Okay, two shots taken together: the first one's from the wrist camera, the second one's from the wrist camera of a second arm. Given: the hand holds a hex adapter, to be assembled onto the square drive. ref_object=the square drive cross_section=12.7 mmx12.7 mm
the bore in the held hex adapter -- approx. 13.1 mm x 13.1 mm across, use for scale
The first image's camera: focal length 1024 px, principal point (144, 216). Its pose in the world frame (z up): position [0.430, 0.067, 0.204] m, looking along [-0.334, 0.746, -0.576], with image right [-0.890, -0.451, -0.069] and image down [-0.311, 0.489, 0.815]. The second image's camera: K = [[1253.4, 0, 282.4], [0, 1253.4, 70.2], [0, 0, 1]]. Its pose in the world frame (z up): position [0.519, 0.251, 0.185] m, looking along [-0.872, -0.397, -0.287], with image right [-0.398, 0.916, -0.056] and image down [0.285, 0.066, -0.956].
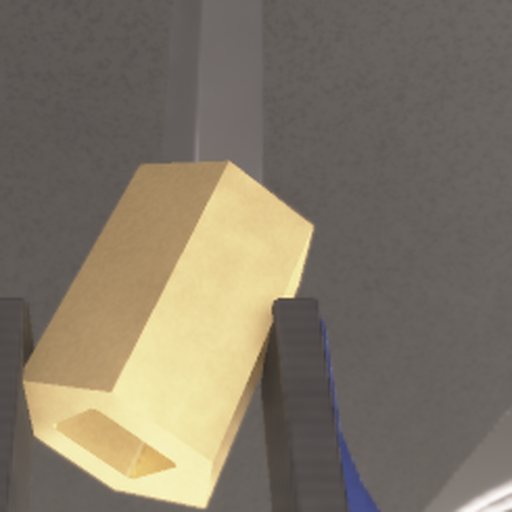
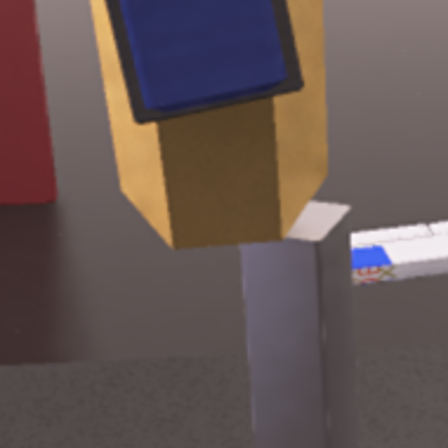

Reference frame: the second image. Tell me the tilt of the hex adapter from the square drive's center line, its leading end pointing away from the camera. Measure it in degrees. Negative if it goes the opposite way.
20
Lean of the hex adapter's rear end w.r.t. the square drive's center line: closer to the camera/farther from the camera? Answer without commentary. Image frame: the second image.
Closer
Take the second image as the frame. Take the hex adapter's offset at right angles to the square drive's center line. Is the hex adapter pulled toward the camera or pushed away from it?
pushed
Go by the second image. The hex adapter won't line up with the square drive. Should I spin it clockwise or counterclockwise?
Spin it 4° counterclockwise.
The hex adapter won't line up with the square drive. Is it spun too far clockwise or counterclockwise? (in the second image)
It's spun 4° too far clockwise.
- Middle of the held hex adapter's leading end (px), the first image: (221, 224)
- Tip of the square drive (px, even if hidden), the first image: (208, 230)
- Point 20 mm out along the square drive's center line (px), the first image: (203, 344)
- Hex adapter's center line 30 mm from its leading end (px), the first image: (136, 397)
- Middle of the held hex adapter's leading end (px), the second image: (225, 183)
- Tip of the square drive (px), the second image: (294, 218)
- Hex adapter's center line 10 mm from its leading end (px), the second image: (220, 129)
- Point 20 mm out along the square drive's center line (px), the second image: (287, 85)
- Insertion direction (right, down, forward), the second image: [0.06, 0.96, 0.29]
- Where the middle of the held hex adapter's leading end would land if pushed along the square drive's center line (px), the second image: (227, 218)
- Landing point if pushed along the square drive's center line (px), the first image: (222, 193)
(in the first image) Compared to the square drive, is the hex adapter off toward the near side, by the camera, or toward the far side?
Toward the near side, 10 mm.
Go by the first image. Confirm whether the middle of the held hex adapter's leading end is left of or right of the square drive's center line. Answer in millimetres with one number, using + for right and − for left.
2
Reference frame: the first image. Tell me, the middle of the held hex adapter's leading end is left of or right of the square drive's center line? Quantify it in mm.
Right, 2 mm
